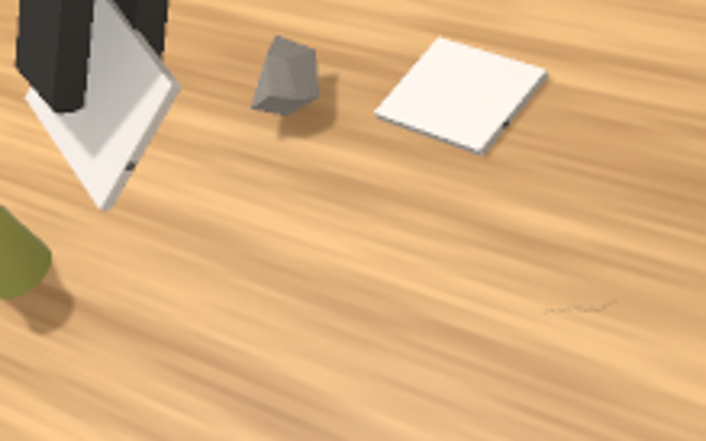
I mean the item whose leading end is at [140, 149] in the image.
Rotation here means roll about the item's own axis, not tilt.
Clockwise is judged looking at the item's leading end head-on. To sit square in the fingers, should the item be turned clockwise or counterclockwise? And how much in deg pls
20° counterclockwise
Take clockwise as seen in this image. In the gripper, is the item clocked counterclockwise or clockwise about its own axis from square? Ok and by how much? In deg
20° clockwise
